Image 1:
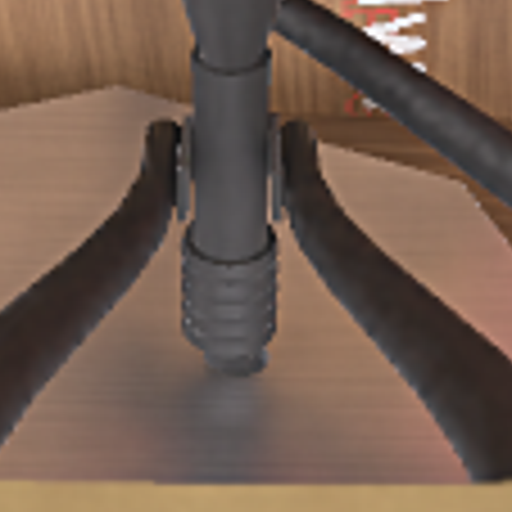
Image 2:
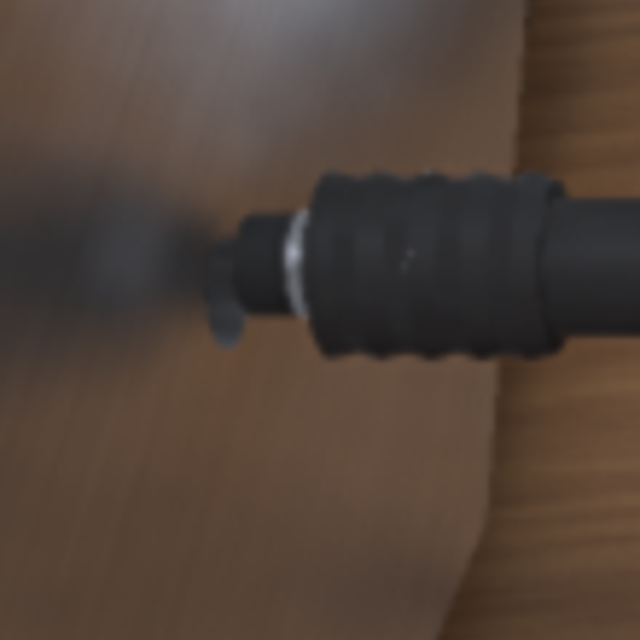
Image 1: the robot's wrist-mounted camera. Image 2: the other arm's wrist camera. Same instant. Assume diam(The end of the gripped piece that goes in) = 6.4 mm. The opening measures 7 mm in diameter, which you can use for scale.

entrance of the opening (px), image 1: (241, 356)
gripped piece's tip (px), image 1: (228, 354)
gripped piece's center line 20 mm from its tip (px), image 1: (229, 229)
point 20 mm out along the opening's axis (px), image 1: (247, 236)
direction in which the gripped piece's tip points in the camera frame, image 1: [-0.01, 0.81, 0.58]
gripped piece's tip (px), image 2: (249, 264)
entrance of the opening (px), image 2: (227, 293)
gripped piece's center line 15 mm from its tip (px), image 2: (494, 266)
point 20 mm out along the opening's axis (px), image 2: (551, 296)
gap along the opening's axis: 1.3 mm
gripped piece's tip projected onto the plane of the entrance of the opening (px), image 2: (228, 264)
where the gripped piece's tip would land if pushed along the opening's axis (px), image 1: (228, 361)
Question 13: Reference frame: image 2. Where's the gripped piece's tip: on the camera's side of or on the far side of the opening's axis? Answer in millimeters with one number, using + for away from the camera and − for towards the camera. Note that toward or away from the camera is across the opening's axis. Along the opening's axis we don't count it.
0.2
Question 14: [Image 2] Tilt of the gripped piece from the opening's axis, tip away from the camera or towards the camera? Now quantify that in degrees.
2° towards
